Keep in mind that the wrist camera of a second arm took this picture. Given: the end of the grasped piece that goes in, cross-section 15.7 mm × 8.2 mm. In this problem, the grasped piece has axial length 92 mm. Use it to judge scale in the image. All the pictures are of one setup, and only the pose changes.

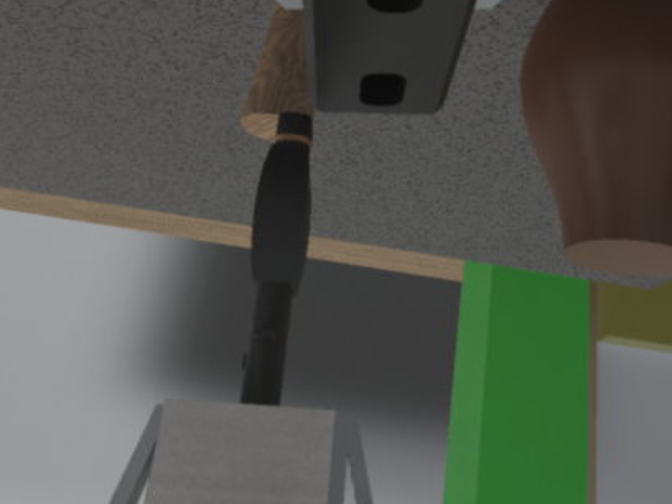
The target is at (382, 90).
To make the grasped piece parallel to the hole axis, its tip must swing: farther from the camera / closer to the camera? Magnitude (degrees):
0.1° closer
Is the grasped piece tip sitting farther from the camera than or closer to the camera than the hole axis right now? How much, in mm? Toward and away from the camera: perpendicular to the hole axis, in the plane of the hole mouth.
15.9 mm farther
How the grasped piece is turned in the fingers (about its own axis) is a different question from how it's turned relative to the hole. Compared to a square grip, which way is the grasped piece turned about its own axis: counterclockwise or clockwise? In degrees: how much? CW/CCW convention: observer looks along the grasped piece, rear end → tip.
0.0°
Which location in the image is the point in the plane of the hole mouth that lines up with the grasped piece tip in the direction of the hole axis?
(296, 115)

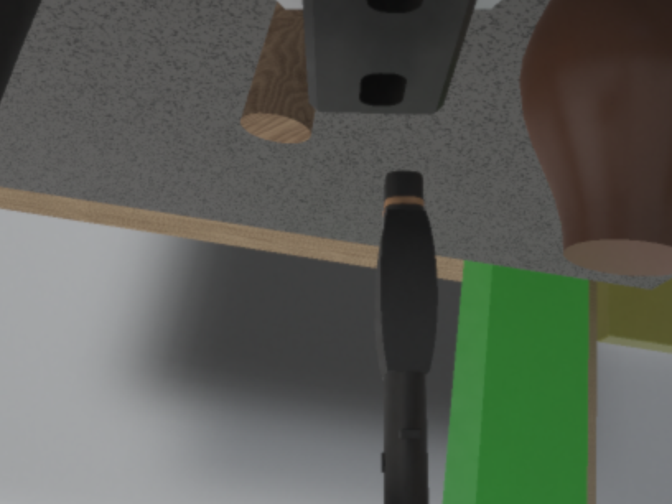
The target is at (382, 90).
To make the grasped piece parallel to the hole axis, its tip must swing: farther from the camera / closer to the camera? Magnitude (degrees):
0.0°
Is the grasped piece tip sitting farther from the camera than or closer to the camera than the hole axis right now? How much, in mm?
3.9 mm farther
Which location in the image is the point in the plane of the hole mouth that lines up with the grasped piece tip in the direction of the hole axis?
(401, 97)

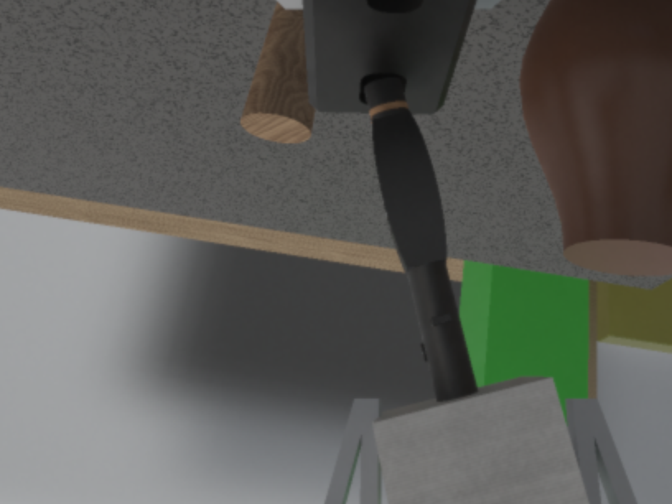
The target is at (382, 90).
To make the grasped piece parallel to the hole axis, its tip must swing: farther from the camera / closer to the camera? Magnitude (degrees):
4.6° farther
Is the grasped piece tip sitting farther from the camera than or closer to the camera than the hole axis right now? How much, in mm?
4.9 mm closer
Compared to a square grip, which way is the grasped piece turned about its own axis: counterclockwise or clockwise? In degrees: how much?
0.6° clockwise
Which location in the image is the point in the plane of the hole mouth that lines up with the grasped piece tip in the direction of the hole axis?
(383, 81)

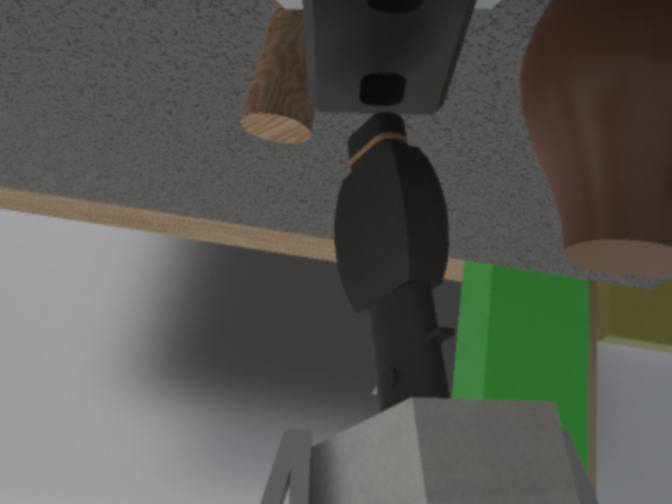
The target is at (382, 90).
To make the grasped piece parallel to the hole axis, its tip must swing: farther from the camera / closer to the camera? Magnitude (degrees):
9.5° closer
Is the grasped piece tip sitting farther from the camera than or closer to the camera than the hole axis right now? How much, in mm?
4.3 mm farther
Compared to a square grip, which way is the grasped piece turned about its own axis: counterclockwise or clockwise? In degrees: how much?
30.6° clockwise
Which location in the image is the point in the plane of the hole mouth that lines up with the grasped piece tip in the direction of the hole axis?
(375, 98)

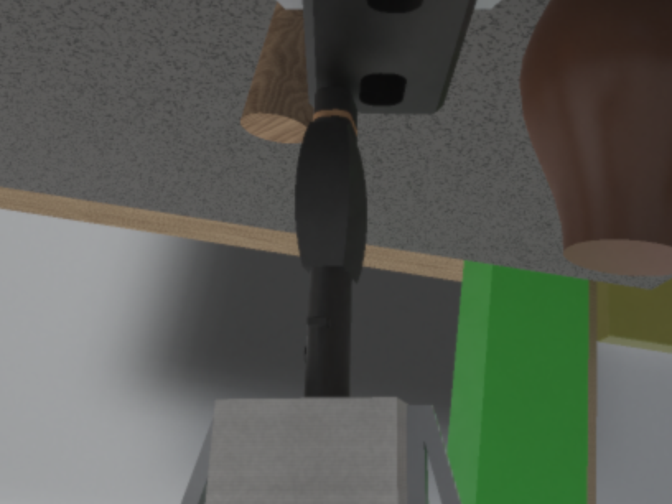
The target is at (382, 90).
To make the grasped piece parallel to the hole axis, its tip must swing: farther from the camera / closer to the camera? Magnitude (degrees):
0.0°
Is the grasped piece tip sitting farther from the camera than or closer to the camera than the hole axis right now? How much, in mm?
1.7 mm farther
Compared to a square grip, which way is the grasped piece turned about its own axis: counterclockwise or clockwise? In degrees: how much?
1.1° counterclockwise
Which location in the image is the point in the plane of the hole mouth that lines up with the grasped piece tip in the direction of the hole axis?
(337, 92)

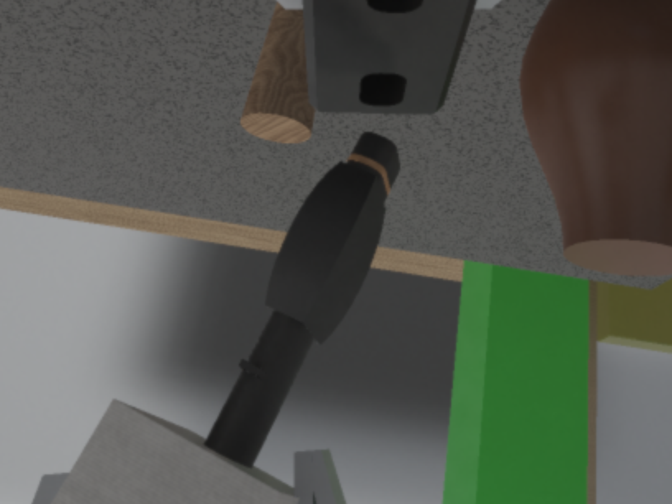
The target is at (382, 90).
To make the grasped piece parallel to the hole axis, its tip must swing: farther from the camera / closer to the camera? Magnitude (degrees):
2.2° closer
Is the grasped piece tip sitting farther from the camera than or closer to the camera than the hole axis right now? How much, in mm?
5.1 mm closer
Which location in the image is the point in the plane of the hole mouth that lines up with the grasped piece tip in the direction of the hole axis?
(382, 80)

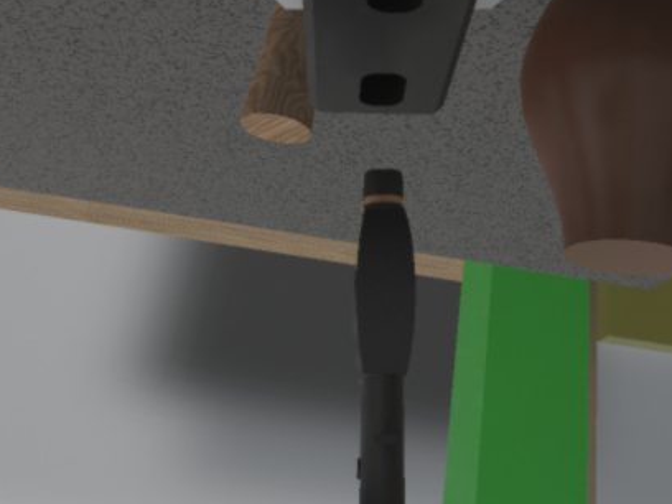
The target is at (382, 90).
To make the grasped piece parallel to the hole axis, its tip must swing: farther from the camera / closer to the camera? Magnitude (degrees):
0.0°
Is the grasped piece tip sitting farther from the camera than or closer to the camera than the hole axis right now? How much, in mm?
0.0 mm
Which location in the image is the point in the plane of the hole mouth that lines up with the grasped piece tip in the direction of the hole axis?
(382, 90)

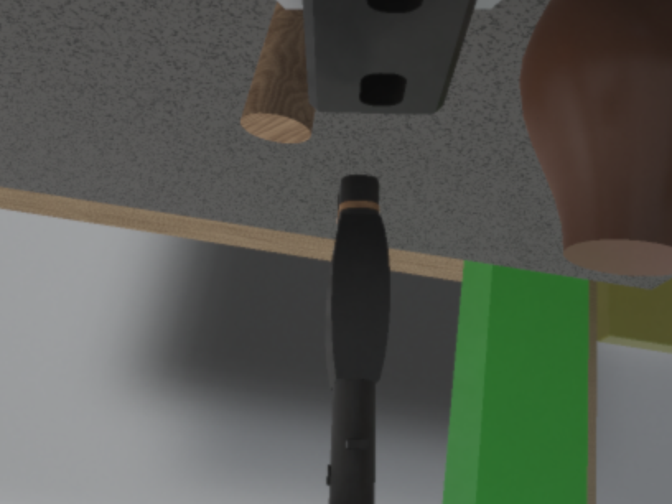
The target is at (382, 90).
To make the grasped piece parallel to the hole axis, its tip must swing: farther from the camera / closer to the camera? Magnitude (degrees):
1.6° closer
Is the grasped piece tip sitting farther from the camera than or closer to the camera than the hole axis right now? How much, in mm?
1.4 mm farther
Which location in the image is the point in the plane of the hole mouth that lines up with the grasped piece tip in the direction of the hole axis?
(359, 92)
